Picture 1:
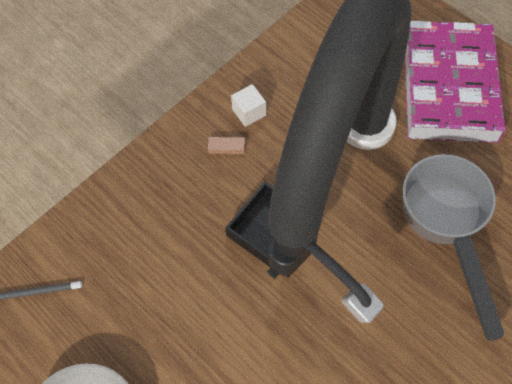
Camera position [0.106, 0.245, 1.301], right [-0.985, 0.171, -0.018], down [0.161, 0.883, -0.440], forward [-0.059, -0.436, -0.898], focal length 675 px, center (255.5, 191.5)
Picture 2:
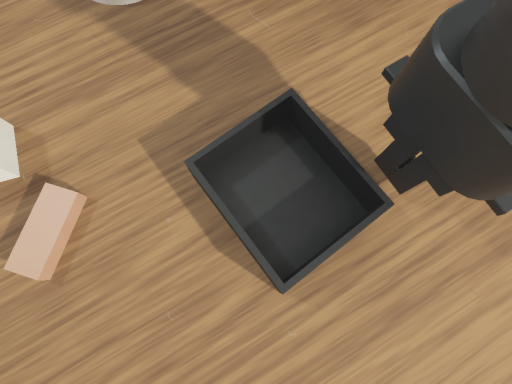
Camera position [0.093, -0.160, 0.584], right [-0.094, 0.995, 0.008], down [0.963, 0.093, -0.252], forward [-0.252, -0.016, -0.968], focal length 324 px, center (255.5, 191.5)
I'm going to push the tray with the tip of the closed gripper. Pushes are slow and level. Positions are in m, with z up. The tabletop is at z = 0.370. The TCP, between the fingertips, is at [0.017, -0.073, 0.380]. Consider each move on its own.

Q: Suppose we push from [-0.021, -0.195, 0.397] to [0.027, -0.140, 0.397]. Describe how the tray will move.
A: It slides, and turns clockwise by about 10° (seen from above).

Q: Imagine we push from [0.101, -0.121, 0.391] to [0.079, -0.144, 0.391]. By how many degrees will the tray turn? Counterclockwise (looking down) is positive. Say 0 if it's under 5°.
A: -15

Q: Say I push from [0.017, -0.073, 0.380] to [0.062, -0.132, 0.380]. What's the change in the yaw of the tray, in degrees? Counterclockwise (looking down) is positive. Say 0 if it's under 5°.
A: -26
